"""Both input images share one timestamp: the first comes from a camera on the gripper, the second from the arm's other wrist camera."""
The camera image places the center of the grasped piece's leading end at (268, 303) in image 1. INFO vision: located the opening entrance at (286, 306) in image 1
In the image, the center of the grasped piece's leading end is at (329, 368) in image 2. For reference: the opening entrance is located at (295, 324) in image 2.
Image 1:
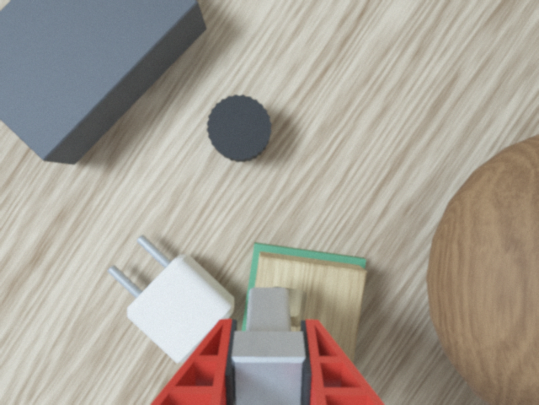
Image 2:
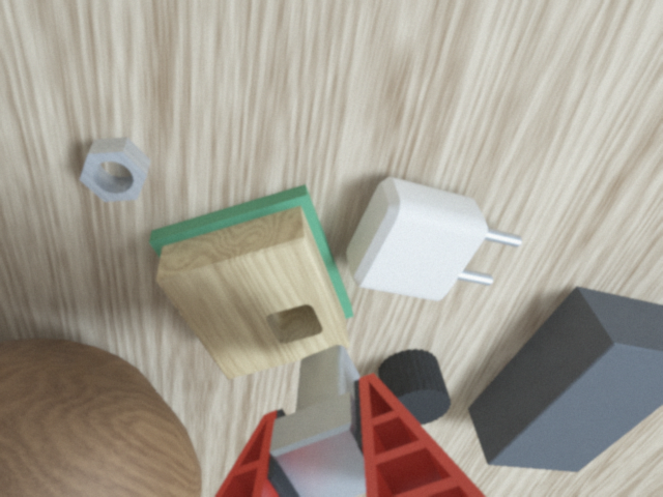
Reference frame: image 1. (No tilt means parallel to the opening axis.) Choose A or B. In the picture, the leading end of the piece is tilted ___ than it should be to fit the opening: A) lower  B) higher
B

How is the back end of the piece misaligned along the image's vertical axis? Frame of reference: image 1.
Tilted down

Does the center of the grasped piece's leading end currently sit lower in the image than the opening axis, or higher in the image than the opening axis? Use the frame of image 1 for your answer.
higher

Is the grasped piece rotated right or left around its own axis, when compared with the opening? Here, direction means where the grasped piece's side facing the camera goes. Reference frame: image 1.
left

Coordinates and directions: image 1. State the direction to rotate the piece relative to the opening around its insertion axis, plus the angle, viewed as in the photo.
clockwise, 8°

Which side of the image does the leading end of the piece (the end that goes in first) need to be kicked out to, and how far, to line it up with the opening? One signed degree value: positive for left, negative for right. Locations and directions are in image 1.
2°
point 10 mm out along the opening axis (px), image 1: (288, 313)
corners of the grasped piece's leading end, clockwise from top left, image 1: (250, 287), (287, 287), (286, 318), (250, 318)
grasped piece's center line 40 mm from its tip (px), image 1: (268, 380)
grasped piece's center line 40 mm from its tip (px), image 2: (328, 463)
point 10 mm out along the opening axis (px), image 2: (297, 348)
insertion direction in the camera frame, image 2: [-0.12, -0.65, 0.75]
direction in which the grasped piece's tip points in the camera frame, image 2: [0.00, -0.37, 0.93]
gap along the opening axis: 17.5 mm
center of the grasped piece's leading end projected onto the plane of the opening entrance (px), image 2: (324, 326)
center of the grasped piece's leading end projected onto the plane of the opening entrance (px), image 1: (267, 292)

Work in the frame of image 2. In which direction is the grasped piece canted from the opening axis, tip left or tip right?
right

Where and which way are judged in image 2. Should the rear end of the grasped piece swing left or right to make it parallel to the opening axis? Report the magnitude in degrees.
right, 6°
